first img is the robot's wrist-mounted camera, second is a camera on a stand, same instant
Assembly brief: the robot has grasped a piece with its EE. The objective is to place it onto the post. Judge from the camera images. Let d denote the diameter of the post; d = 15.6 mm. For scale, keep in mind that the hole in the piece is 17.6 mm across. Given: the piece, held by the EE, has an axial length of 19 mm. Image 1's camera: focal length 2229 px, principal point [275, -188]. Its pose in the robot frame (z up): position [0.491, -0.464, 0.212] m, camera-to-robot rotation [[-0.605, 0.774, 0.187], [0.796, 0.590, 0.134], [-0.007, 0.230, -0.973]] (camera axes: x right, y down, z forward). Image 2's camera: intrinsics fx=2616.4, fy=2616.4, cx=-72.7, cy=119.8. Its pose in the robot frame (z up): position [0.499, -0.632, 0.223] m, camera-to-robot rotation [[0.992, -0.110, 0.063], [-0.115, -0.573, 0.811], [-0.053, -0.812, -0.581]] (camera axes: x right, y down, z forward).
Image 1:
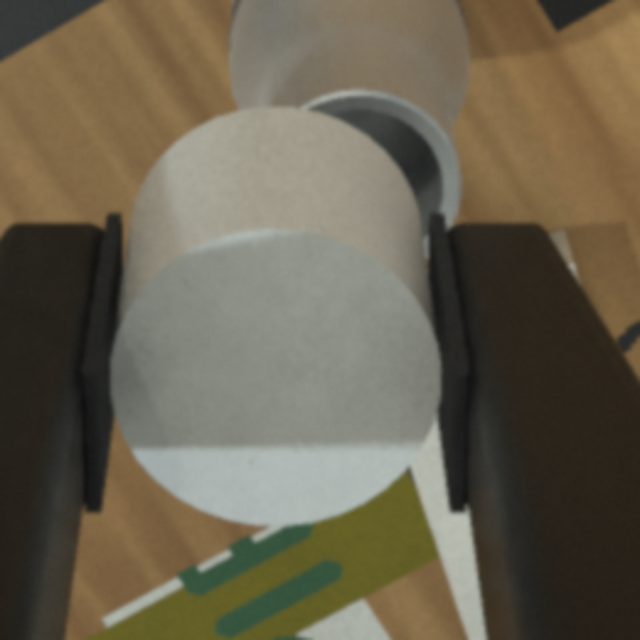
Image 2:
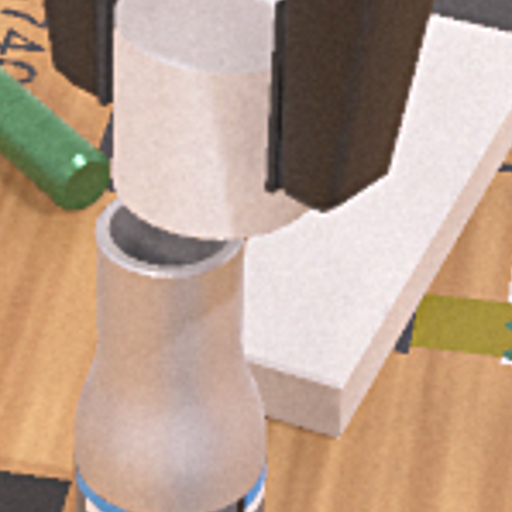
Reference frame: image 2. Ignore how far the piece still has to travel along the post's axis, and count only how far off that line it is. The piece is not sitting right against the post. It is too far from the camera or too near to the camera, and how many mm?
Too near to the camera, by 4.1 mm.

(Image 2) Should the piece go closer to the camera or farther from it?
Farther

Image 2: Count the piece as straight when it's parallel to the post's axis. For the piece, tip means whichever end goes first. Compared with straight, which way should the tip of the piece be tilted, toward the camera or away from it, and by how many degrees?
Away from the camera, 2°
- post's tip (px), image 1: [358, 189]
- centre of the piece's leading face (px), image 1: [275, 240]
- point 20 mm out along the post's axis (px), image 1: [367, 306]
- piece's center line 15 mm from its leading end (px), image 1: [275, 345]
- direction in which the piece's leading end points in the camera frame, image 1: [0.00, -0.27, 0.96]
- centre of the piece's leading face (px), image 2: [216, 179]
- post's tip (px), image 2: [170, 227]
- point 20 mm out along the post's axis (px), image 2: [170, 70]
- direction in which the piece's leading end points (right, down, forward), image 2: [0.03, 0.83, 0.55]
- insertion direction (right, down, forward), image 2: [0.05, 0.81, 0.58]
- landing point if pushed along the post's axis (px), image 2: [215, 252]
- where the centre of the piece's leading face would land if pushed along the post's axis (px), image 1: [276, 188]
